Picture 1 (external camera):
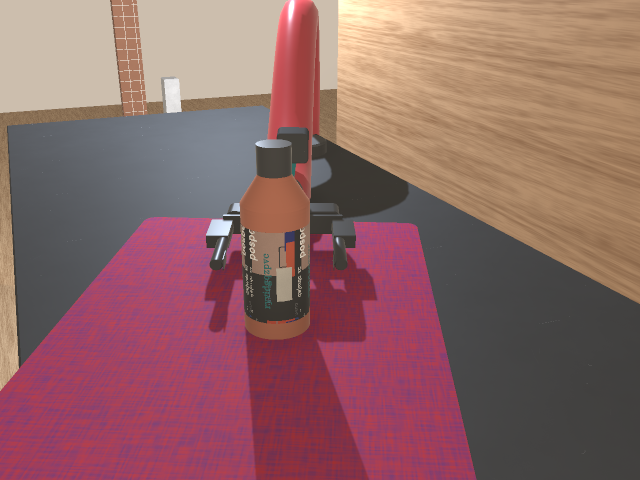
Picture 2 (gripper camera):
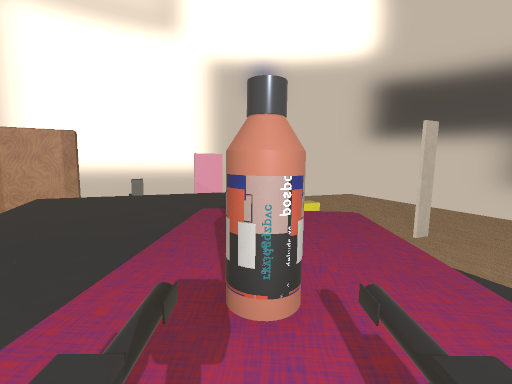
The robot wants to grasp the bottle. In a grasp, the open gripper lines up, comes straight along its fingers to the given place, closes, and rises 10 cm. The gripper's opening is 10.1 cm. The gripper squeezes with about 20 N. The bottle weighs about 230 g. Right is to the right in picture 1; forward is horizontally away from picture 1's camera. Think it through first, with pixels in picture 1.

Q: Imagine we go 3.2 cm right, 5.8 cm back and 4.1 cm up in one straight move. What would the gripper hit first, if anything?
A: Path of the gripper's tip: [278, 265] to [313, 249]
Height above the table: 3.2 cm to 7.3 cm
After 6.1 cm, a finger hits the bottle at [243, 247].
Answer: The bottle
